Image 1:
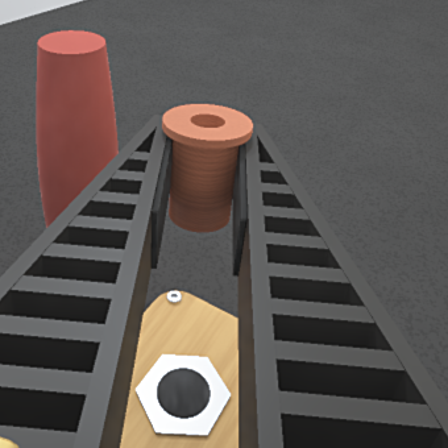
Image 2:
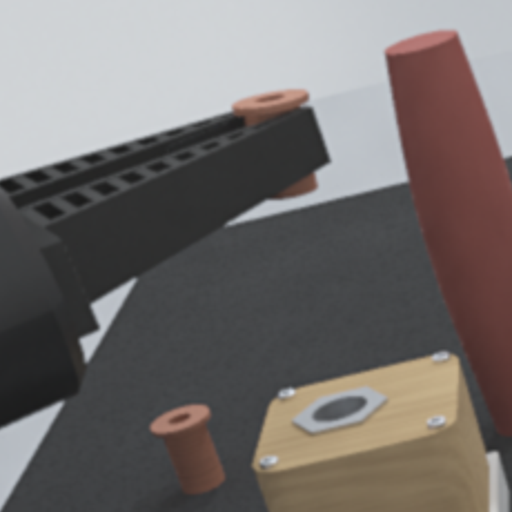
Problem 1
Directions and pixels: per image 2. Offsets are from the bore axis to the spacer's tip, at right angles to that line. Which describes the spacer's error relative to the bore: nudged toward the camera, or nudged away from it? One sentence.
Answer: It's nudged away from the camera.
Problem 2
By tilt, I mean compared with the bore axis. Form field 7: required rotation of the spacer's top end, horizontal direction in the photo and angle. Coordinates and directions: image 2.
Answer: Left, 5°
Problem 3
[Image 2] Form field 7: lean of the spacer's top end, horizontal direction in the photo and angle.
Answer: Right, 5°
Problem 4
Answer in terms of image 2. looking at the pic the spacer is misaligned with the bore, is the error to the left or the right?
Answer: to the right
